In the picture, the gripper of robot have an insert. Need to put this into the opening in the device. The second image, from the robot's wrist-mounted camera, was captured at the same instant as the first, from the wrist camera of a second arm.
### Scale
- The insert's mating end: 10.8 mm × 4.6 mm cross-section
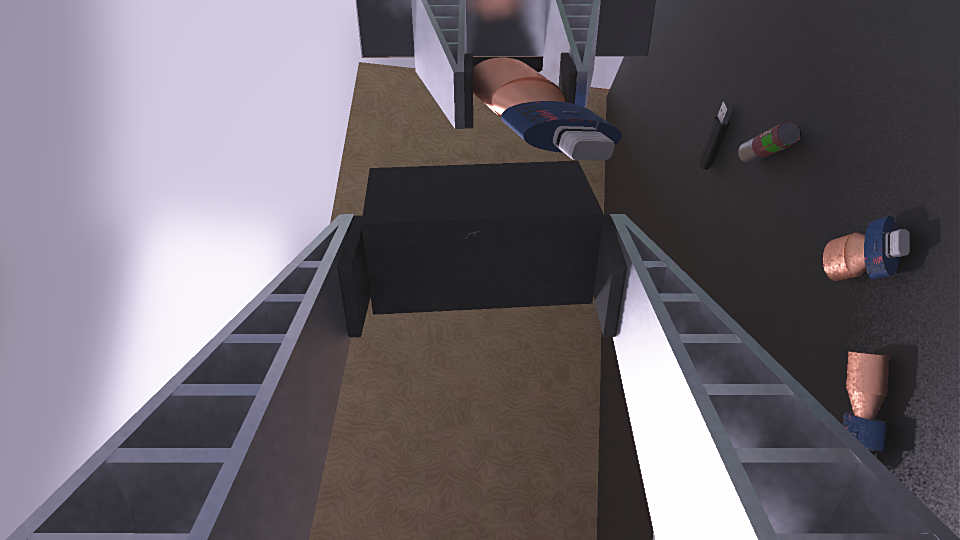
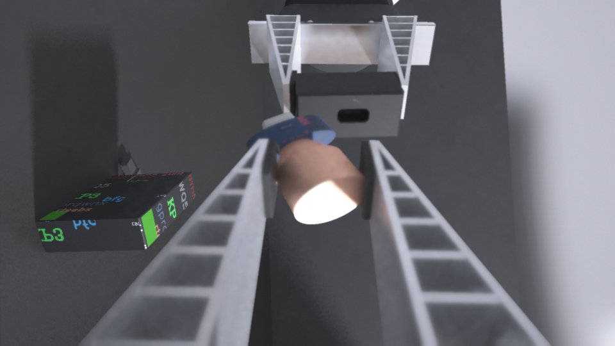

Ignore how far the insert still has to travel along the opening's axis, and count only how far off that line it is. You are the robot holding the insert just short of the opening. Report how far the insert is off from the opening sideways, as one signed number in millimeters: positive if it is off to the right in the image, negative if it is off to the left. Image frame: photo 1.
+27.7 mm
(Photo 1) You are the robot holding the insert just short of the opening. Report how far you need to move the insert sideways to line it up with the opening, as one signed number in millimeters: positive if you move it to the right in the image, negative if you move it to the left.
-27.7 mm
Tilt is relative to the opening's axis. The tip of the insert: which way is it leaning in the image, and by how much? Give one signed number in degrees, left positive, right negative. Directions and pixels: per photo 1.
-17°
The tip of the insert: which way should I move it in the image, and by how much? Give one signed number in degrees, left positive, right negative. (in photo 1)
17°
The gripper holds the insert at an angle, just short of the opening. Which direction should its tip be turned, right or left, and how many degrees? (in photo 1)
Left, 17 degrees
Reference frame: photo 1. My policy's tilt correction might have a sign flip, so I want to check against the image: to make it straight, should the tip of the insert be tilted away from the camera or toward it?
The tip should be tilted toward the camera.
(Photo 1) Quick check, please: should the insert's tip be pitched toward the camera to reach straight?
Yes
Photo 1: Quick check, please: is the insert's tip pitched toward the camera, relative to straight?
No
